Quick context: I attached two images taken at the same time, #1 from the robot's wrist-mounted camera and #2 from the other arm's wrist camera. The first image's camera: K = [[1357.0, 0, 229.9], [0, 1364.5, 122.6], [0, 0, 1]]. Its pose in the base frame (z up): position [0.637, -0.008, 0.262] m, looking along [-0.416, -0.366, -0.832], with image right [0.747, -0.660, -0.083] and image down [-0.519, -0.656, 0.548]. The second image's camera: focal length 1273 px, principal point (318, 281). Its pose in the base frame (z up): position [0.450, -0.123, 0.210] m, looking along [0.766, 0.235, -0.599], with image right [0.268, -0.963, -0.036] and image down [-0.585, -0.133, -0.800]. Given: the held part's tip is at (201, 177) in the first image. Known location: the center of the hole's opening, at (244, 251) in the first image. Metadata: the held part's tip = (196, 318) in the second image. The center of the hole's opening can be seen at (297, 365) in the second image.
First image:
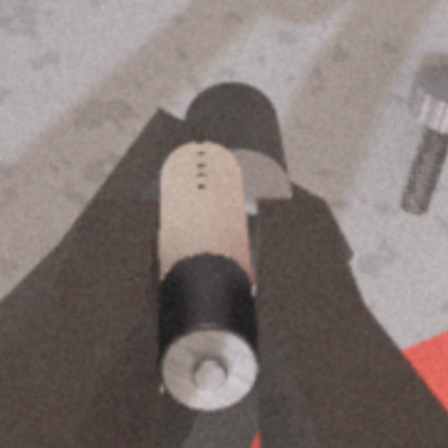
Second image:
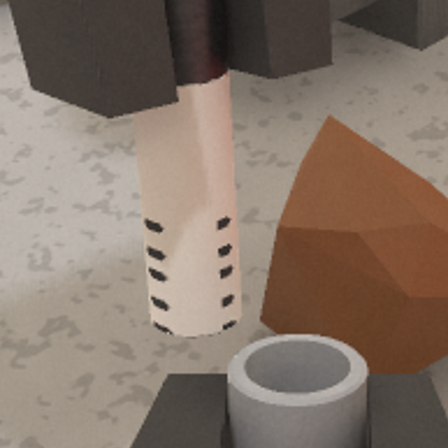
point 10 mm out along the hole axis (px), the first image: (248, 291)
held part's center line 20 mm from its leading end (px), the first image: (204, 252)
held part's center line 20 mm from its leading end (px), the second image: (185, 154)
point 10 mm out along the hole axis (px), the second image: (296, 285)
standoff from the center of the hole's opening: 2 mm
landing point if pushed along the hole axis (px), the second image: (197, 333)
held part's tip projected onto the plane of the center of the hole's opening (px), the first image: (201, 169)
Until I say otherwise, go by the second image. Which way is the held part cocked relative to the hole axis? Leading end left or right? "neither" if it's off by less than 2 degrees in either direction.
neither
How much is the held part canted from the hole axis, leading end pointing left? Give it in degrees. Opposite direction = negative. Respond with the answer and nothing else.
-1
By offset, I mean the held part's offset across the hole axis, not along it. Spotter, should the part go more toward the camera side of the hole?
Yes
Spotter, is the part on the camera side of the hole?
No
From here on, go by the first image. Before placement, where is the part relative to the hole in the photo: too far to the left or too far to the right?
It's too far to the left.
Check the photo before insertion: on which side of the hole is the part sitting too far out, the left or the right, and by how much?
The left, 5 mm
